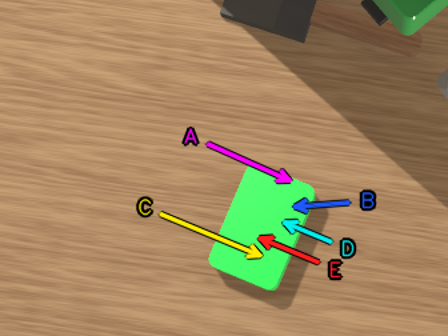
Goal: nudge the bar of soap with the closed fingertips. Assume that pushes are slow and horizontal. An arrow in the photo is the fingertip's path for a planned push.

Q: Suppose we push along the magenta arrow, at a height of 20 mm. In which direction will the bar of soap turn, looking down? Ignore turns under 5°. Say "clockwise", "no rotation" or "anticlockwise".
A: clockwise
